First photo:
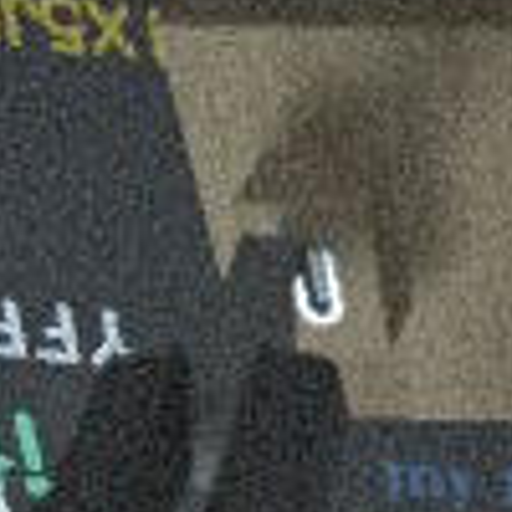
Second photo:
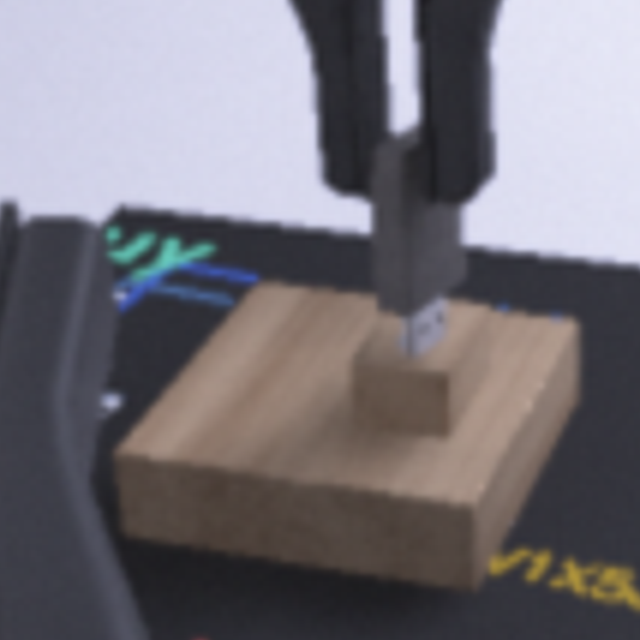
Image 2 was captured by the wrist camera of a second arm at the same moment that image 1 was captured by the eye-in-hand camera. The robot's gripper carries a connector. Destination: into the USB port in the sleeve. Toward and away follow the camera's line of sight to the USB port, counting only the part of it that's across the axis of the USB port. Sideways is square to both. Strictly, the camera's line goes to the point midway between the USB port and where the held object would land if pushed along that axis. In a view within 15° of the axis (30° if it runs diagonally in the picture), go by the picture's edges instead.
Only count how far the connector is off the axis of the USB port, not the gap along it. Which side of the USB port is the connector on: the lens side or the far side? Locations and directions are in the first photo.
the lens side
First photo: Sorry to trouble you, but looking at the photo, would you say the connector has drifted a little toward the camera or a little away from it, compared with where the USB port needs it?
toward
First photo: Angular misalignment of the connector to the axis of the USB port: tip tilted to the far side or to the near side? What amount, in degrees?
near side, 2.6°
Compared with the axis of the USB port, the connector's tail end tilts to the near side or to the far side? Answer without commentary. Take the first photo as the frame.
far side
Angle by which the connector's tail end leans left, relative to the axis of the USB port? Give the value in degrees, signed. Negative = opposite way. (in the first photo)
-4.7
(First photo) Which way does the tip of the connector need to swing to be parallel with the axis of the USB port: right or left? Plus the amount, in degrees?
right, 4.7°
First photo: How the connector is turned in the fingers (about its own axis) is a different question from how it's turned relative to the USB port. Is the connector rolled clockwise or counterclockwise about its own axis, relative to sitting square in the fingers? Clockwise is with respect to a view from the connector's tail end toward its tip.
clockwise
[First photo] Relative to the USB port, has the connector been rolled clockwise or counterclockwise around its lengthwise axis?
clockwise
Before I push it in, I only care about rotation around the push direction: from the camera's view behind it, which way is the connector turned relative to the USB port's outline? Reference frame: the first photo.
Clockwise
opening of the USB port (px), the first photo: (314, 282)
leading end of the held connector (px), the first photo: (286, 250)
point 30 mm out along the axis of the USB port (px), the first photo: (226, 469)
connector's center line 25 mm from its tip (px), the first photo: (226, 418)
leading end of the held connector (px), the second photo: (425, 345)
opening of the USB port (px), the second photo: (420, 331)
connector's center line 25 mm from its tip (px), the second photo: (414, 162)
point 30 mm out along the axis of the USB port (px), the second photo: (411, 121)
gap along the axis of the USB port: 0.4 mm
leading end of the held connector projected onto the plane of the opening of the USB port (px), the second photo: (425, 348)
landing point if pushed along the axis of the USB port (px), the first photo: (287, 247)
